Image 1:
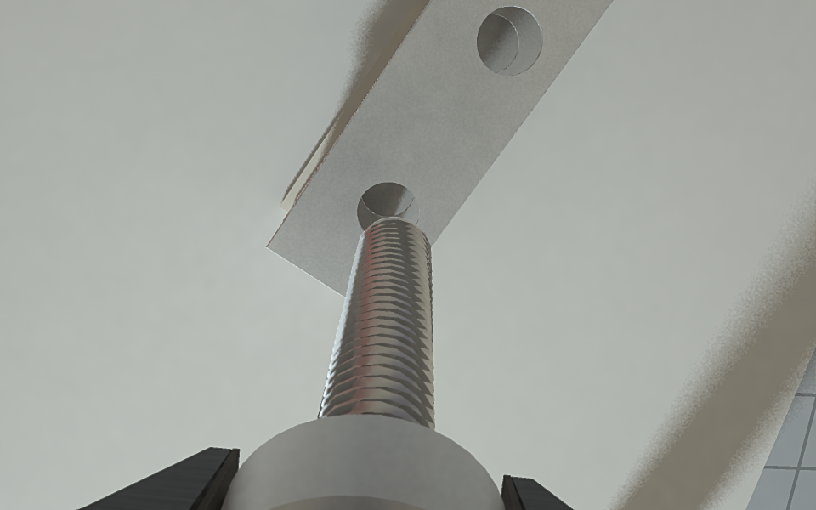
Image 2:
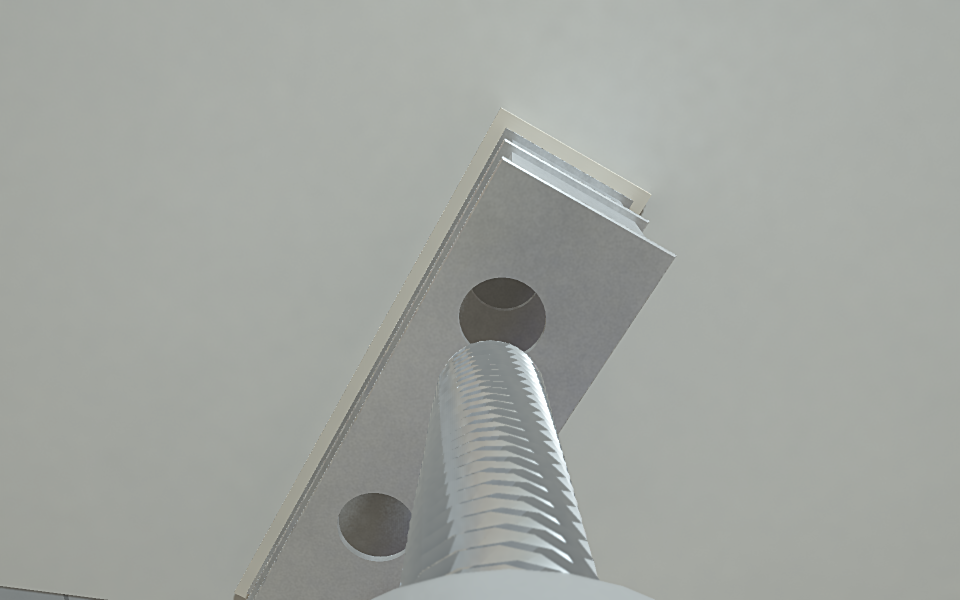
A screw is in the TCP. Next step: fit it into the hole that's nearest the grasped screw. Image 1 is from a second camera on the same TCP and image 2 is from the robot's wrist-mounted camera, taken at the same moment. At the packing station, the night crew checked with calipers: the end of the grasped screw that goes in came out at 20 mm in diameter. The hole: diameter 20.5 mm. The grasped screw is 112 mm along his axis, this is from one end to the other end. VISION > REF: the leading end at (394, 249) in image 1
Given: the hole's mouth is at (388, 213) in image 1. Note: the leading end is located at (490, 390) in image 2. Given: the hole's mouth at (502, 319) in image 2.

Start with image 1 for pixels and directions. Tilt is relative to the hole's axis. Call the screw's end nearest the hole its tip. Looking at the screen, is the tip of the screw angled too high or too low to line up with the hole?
Too high
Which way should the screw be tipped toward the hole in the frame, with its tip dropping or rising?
dropping
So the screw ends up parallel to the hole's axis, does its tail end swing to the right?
yes
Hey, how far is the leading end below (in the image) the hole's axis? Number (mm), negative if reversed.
+0.7
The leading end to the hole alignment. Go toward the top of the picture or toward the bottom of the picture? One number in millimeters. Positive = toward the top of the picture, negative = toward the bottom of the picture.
+0.7
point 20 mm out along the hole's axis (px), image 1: (388, 227)
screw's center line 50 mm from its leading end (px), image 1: (384, 347)
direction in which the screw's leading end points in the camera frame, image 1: [0.02, -0.40, 0.92]
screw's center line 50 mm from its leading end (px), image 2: (495, 513)
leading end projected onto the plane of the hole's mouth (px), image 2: (495, 317)
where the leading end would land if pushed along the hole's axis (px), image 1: (392, 215)
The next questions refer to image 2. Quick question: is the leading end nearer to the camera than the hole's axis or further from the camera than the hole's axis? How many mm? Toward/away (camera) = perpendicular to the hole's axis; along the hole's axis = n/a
nearer, 0.5 mm
